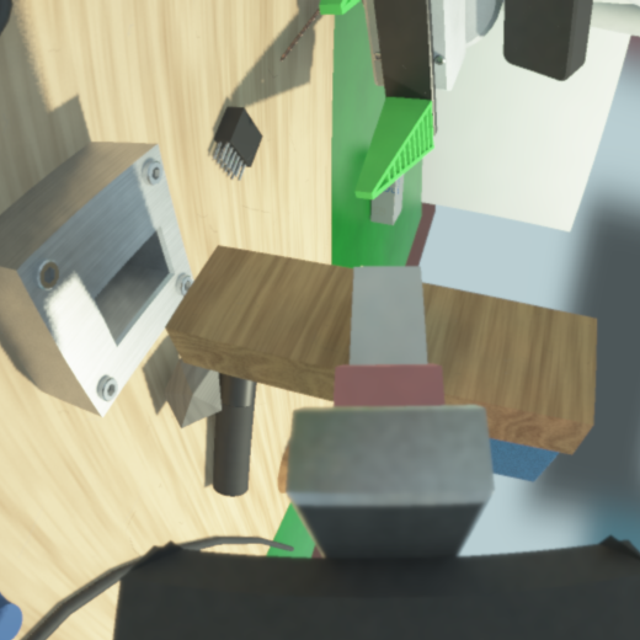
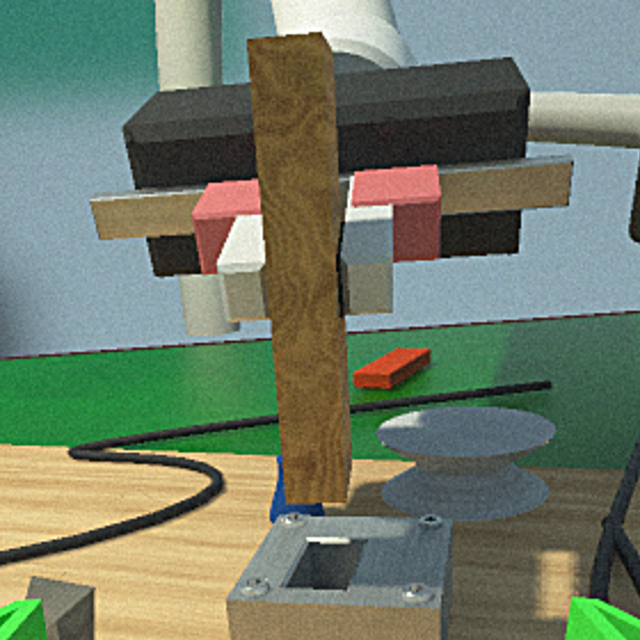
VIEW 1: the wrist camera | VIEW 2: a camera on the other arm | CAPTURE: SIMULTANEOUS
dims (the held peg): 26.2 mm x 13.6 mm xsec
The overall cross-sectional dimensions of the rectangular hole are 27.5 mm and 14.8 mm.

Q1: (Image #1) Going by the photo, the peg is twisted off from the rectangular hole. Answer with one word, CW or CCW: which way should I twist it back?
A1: CW
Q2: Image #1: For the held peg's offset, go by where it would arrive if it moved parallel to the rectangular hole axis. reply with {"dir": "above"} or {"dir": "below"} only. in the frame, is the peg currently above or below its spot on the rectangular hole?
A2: {"dir": "below"}
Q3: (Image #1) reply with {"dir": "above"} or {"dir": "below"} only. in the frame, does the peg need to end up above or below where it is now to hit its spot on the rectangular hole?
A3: {"dir": "above"}
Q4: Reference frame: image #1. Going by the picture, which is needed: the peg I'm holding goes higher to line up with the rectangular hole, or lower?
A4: higher
